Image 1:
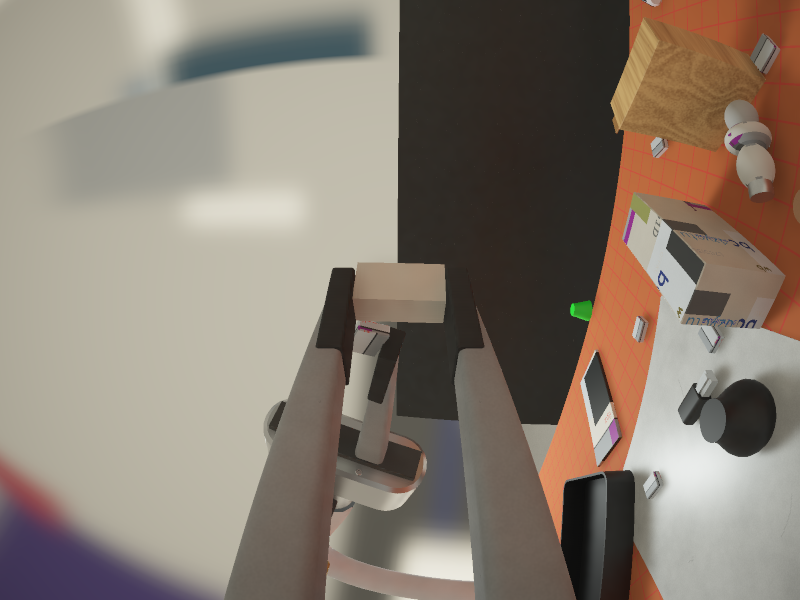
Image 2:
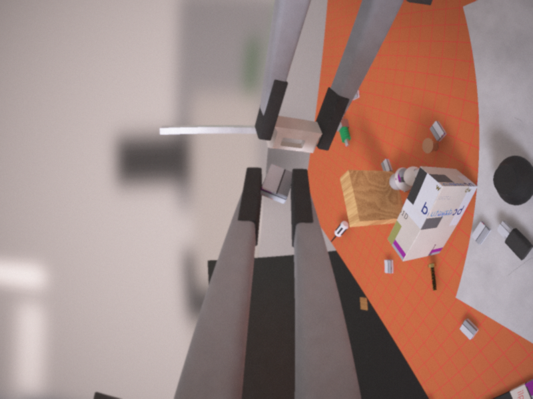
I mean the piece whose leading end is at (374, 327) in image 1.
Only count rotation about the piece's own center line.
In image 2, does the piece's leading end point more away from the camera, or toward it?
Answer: away

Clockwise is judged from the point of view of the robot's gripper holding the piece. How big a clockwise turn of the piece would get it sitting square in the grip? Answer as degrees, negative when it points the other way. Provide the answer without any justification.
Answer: -15

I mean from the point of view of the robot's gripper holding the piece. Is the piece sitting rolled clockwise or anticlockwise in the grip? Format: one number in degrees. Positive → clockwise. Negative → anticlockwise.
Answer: 15
